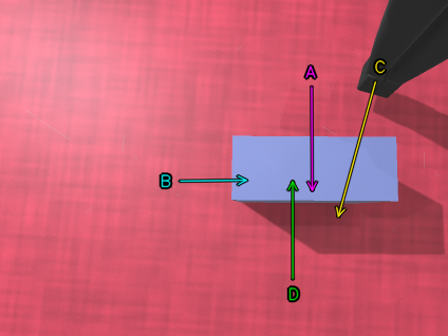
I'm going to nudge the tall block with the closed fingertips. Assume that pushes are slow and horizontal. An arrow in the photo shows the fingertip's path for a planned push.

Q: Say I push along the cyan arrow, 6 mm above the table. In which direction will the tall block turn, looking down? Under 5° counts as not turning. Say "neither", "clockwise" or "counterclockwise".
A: neither
